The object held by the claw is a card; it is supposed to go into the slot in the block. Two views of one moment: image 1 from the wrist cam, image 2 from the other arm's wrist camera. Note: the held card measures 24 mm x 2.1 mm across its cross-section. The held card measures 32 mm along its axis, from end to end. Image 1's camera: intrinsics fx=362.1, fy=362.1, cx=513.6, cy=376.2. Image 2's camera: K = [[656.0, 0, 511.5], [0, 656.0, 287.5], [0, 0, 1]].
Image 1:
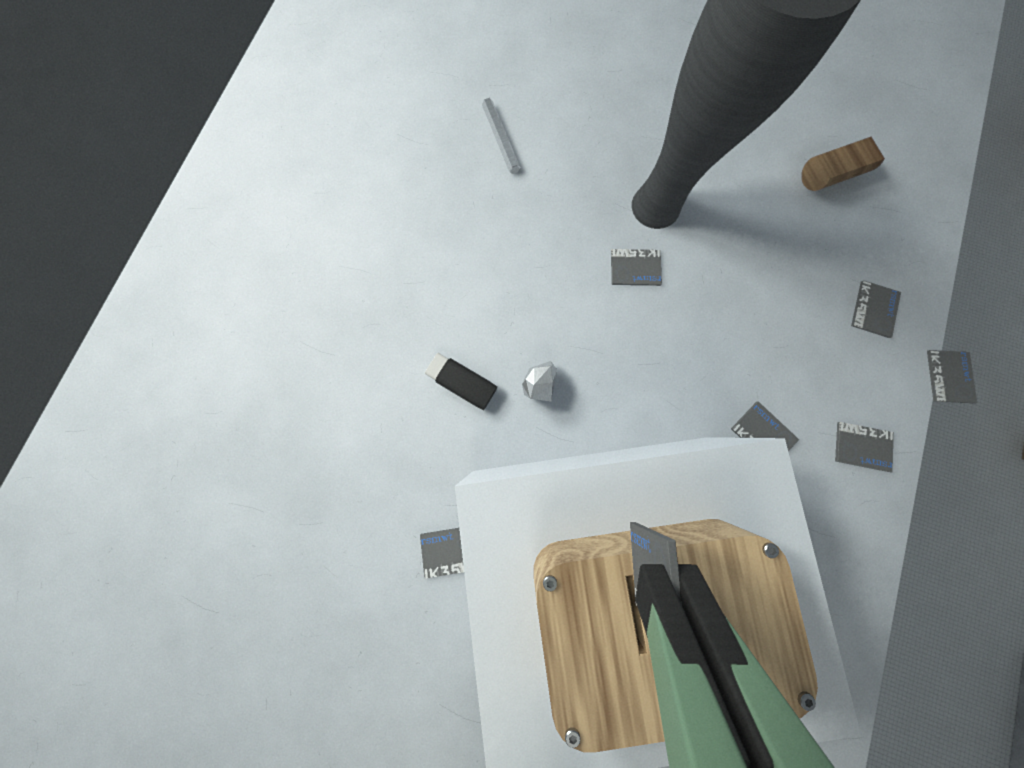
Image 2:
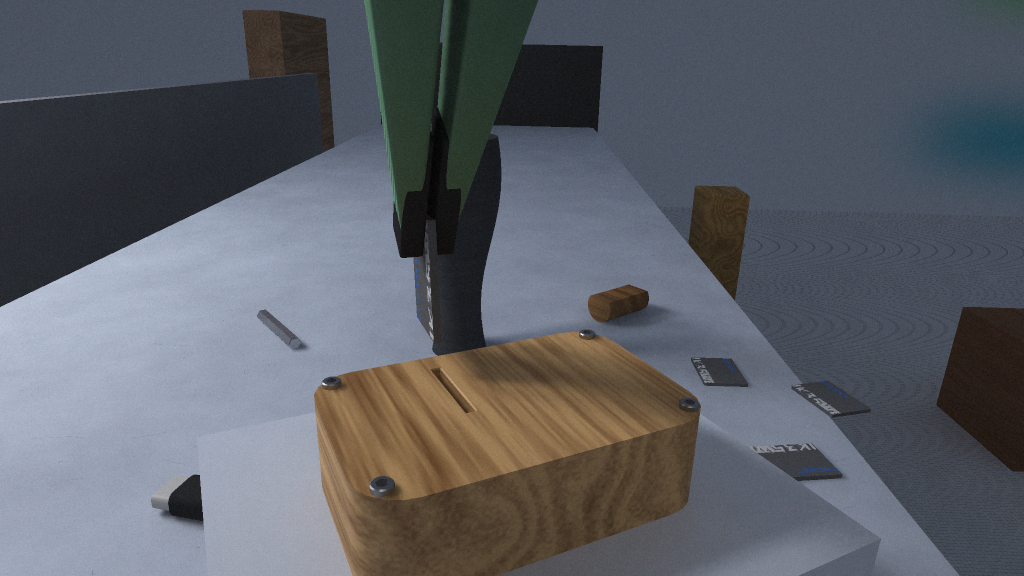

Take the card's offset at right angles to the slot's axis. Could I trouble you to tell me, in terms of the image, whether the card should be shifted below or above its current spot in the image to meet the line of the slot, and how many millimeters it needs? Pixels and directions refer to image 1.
Below, 19.3 mm
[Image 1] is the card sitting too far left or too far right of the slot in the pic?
too far left
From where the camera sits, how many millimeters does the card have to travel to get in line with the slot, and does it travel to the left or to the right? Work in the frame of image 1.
2.0 mm, to the right
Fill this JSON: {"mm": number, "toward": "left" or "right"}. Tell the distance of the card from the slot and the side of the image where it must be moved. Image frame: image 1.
{"mm": 2.0, "toward": "right"}
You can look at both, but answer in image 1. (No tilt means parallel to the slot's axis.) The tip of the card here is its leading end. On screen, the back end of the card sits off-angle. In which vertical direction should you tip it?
Down
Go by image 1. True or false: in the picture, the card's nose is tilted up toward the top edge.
False
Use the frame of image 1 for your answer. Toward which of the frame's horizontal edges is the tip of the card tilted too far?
Toward the bottom edge
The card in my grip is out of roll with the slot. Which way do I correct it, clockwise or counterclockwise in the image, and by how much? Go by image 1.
Counterclockwise, by 8°.
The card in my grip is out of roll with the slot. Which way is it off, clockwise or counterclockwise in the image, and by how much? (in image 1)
Clockwise, by 8°.
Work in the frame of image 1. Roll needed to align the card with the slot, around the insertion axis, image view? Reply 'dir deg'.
ccw 8
